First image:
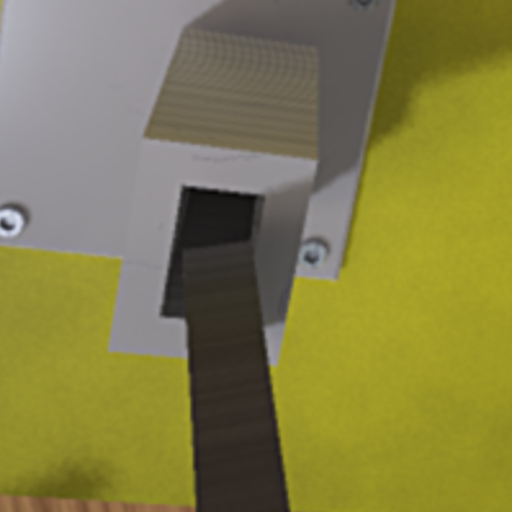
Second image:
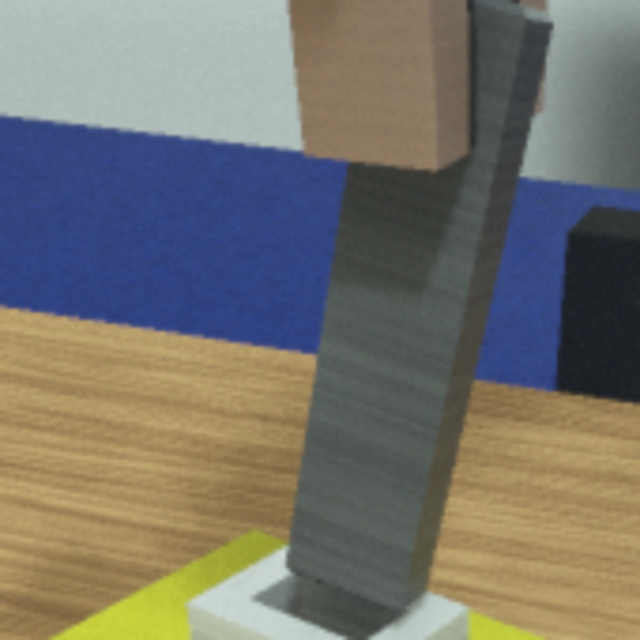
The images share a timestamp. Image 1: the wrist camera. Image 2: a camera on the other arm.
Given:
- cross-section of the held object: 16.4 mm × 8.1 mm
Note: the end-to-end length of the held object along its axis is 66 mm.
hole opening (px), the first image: (212, 256)
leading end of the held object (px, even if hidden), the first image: (218, 294)
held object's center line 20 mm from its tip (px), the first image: (230, 422)
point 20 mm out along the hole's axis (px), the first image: (194, 357)
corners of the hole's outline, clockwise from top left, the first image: (181, 185), (265, 195), (241, 324), (159, 316)
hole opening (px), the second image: (329, 605)
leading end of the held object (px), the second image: (355, 585)
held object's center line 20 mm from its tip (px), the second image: (383, 435)
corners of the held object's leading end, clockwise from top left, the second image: (292, 572), (316, 557), (417, 597), (395, 614)
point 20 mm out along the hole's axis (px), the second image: (323, 460)
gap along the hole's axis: 3.3 mm
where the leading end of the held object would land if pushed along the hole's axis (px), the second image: (355, 607)
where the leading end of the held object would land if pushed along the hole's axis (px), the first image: (220, 279)
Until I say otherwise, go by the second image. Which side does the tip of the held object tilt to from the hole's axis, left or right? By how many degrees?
left, 11 deg
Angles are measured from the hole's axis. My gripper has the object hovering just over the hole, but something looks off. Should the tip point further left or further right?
Further right.
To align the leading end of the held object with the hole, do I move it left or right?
left
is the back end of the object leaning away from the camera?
yes
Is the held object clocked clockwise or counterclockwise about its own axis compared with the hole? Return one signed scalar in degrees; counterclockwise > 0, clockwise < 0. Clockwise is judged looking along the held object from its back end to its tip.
+11
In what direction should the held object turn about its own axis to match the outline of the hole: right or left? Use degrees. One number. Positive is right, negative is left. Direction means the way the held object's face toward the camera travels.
-11
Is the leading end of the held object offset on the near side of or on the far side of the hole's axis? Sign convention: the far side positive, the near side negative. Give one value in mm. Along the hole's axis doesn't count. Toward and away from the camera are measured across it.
-0.8
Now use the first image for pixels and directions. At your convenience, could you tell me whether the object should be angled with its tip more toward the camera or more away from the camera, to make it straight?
Away
